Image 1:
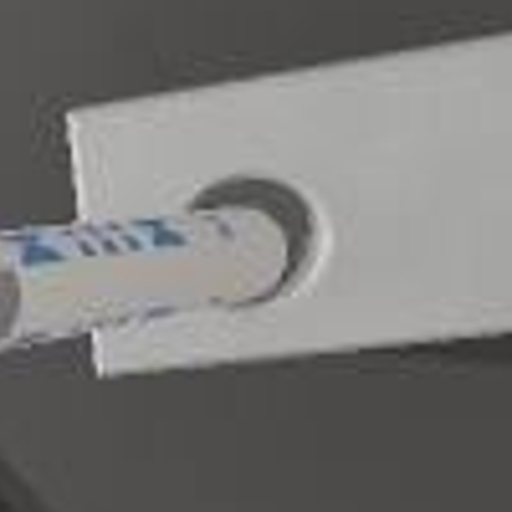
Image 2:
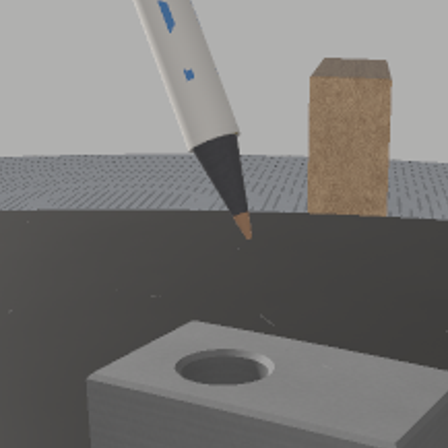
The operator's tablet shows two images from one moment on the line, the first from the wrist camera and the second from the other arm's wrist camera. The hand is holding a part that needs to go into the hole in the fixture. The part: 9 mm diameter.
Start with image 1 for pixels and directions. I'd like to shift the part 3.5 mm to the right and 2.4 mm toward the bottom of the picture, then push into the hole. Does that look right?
Not yet. That move goes the wrong way. Swing the part's tail end 27° to the right, pivoting on its leading end. Shift the part 3.5 mm to the left and 2.4 mm toward the bottom of the picture. Then guide it straight in.
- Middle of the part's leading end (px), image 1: (308, 242)
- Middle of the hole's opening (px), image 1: (251, 243)
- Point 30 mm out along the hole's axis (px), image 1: (275, 273)
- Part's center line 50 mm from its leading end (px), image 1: (64, 280)
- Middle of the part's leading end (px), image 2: (249, 238)
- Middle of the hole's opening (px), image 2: (224, 366)
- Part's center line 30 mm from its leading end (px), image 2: (188, 71)
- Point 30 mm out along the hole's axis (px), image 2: (223, 194)
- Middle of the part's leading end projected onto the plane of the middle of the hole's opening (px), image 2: (249, 367)
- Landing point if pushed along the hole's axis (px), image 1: (286, 223)

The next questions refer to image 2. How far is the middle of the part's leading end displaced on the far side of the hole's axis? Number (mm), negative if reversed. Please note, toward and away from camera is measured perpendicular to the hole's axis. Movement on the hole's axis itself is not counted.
-0.5

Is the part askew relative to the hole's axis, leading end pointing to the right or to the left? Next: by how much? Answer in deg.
Right, 19°

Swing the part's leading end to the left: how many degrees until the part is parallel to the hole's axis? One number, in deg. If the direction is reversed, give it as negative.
19
